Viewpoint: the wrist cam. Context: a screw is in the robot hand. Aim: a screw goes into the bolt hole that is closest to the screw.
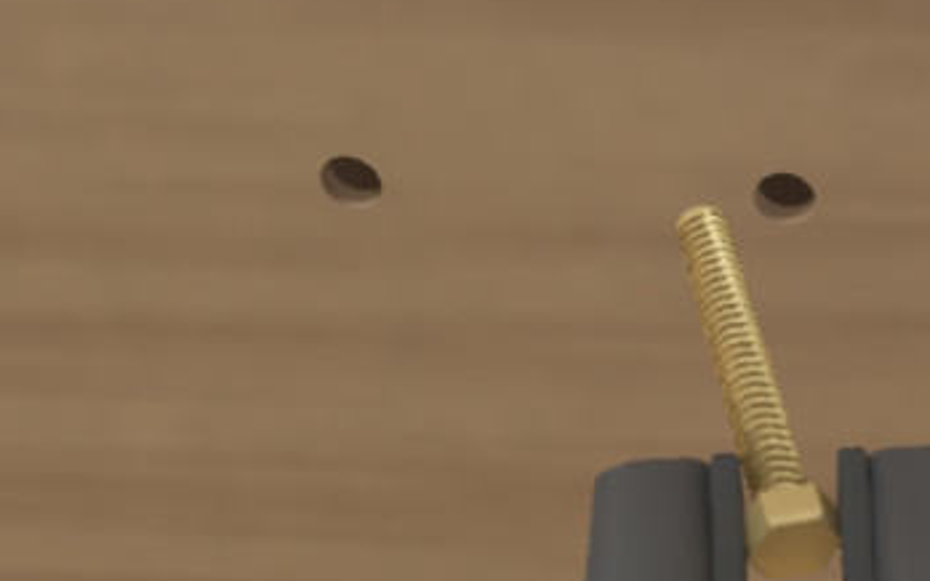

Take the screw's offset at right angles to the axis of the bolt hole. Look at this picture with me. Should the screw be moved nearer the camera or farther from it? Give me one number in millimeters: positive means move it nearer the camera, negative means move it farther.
-3 mm

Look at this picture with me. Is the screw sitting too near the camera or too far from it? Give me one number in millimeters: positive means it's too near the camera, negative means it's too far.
+3 mm

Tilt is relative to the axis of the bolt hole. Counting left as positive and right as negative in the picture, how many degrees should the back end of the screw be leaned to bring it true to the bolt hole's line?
18°

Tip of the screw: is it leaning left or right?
Left.

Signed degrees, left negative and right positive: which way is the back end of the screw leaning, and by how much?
+18°

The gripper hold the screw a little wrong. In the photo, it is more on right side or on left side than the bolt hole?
Left side

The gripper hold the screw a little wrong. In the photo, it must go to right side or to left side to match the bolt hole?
Right side

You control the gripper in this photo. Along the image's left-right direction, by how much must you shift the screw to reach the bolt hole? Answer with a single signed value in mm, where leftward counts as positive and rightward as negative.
-5 mm
